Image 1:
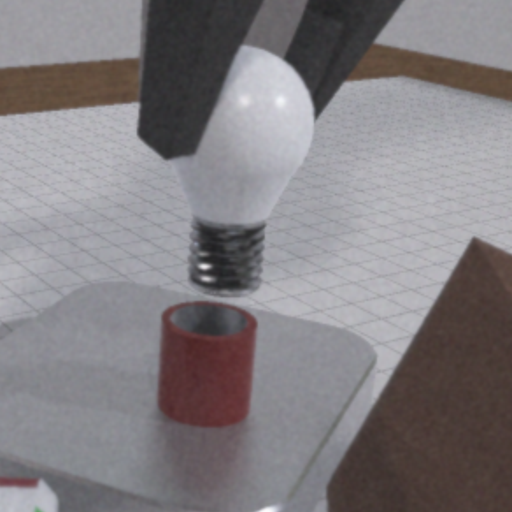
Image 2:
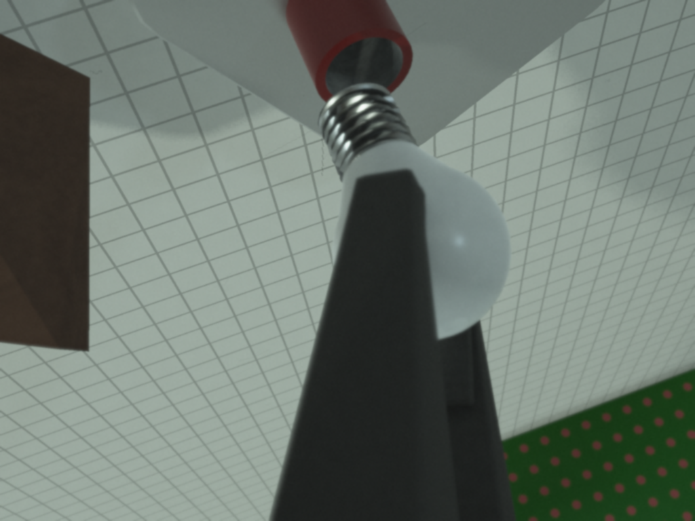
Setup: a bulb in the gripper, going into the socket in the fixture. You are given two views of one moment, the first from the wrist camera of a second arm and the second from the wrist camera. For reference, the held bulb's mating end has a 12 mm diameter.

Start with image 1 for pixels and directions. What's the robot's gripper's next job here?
Move the bulb 0.2 cm left and 0.4 cm away from the camera. Then guide it straight in.
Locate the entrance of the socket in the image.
[209, 319]
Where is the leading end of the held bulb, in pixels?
[223, 284]
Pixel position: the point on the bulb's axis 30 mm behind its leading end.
[237, 97]
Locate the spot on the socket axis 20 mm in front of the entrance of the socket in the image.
[217, 204]
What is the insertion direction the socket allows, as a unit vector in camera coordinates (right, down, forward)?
[-0.02, 0.95, 0.33]
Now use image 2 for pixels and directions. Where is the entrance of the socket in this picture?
[364, 70]
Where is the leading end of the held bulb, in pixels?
[355, 111]
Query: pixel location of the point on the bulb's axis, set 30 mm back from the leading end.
[432, 276]
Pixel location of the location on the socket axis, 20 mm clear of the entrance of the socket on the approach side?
[412, 166]
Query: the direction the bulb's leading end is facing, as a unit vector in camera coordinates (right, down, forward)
[-0.32, -0.79, 0.52]
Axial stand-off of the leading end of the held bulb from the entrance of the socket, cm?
0.8 cm
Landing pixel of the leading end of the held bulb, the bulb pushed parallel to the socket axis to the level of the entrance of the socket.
[337, 74]
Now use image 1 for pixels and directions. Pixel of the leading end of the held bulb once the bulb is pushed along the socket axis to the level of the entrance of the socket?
[220, 330]
